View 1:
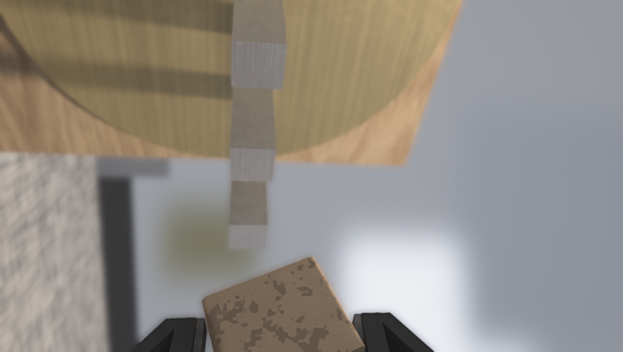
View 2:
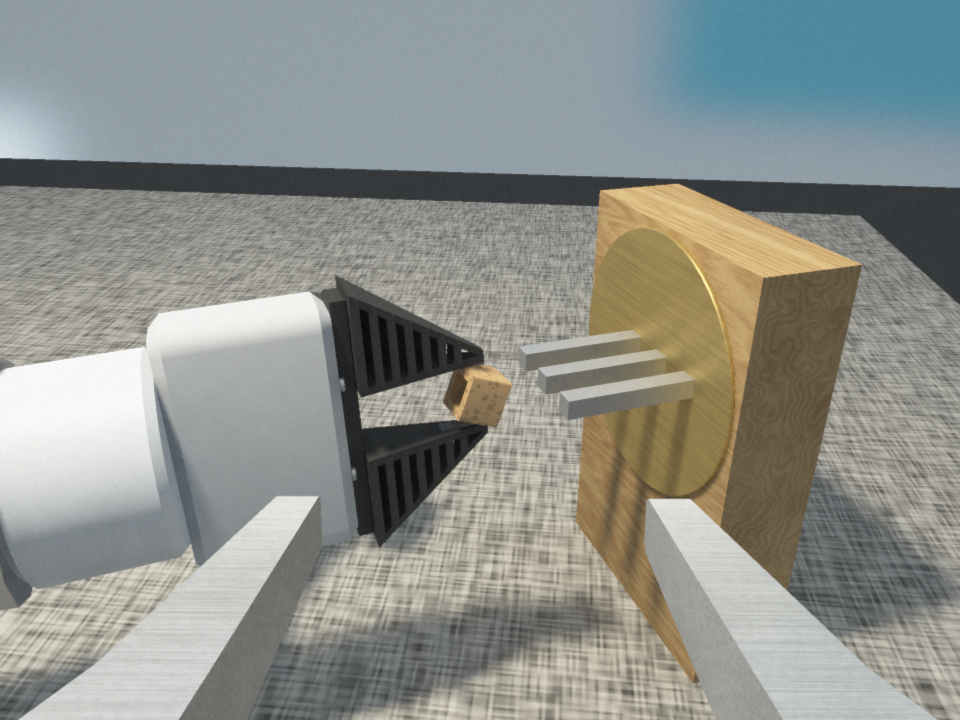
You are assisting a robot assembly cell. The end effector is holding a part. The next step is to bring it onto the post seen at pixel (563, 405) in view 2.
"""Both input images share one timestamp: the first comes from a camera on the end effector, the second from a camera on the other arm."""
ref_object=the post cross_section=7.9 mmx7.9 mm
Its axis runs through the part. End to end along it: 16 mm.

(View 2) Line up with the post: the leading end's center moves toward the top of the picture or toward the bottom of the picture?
Down
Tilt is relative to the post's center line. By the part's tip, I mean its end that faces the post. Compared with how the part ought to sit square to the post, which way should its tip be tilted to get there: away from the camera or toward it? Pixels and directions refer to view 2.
Toward it
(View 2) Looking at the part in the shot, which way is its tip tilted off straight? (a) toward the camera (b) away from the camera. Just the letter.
b
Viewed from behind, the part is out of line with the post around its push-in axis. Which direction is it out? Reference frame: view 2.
Counterclockwise
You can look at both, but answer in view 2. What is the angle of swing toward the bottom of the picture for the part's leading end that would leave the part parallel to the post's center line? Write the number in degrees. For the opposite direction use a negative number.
-17.6
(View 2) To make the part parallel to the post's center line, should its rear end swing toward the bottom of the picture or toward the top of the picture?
Down
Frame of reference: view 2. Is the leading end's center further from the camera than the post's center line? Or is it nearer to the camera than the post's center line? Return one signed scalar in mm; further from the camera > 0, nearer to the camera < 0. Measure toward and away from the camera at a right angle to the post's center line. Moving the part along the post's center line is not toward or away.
9.0
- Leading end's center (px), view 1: (260, 304)
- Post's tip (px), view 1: (247, 237)
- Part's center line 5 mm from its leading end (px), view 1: (273, 331)
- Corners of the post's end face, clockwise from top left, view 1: (228, 224), (268, 225), (265, 249), (228, 248)
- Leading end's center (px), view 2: (495, 396)
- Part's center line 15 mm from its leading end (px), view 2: (459, 390)
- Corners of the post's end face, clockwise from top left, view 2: (559, 391), (568, 401), (567, 420), (558, 410)
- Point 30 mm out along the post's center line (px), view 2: (487, 419)
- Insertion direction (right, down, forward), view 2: [0.94, -0.14, 0.30]
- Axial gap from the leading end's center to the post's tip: 22.5 mm
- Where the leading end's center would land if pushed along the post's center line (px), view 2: (551, 387)
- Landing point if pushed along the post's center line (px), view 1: (259, 199)
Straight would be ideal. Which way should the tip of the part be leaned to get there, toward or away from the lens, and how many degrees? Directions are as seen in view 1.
Away from the lens, 1.9°
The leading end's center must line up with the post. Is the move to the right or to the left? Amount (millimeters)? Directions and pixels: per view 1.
Left, 2.2 mm
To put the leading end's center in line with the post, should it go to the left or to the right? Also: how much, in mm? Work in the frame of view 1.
Left, 2.2 mm
